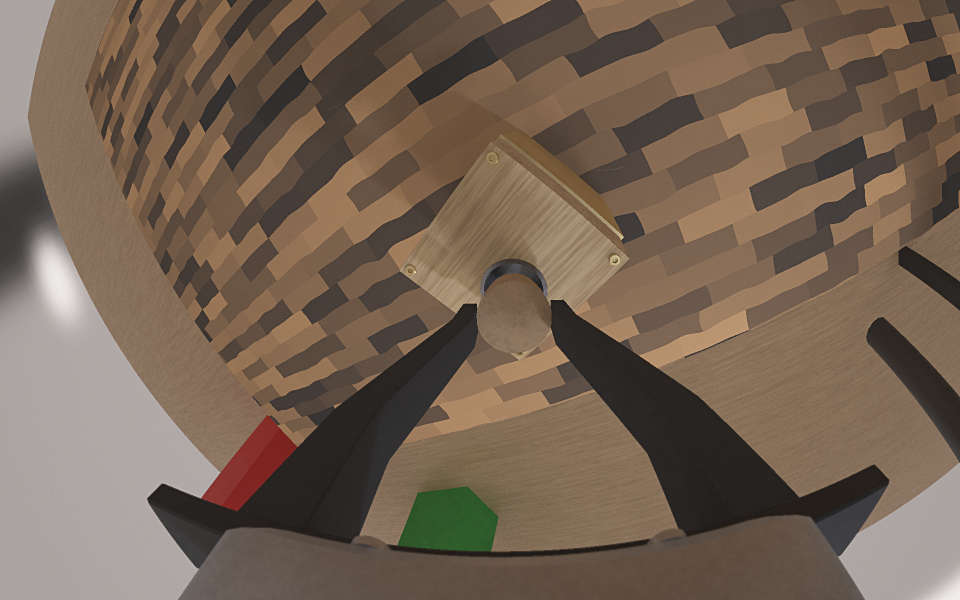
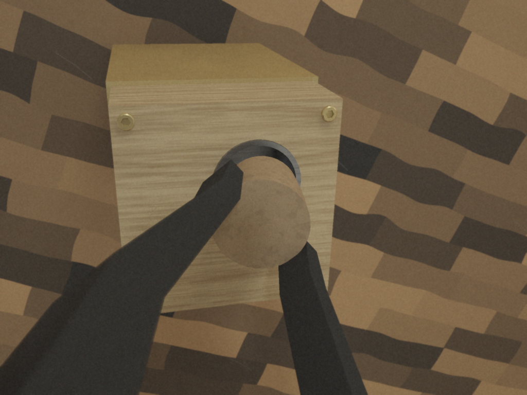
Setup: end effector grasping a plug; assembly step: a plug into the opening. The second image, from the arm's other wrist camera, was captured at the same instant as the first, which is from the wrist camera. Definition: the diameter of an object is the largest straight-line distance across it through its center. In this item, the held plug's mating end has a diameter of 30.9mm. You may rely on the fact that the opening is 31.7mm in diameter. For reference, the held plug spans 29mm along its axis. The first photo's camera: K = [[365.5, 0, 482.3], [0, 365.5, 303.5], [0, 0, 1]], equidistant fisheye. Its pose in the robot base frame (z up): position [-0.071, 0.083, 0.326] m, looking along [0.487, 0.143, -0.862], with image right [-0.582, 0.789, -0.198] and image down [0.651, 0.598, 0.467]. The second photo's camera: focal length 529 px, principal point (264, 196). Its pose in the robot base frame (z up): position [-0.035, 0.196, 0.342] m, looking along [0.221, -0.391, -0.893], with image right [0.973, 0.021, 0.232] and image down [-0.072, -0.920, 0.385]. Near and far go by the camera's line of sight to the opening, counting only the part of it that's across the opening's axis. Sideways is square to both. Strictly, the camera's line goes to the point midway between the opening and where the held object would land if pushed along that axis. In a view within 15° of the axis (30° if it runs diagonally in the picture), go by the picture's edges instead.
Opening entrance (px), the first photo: (513, 291)
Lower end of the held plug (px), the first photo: (513, 299)
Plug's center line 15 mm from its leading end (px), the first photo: (513, 308)
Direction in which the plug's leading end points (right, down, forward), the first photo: [0.07, -0.29, 0.95]
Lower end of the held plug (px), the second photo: (261, 190)
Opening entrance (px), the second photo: (257, 184)
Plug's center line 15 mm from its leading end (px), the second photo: (261, 206)
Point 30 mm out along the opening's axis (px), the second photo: (276, 216)
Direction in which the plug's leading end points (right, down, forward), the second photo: [0.00, -0.41, 0.91]
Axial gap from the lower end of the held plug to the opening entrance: 9 mm
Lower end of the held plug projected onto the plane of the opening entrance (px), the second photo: (256, 181)
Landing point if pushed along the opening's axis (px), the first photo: (515, 291)
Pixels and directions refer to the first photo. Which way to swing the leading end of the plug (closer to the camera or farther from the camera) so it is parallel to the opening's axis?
Closer
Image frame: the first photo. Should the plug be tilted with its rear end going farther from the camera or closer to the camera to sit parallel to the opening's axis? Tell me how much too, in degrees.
13° farther
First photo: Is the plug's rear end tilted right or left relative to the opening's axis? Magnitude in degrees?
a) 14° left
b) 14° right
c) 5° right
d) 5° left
c
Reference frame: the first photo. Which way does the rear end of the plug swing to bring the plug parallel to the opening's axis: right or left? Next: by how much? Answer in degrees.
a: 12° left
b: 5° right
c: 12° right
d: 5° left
d
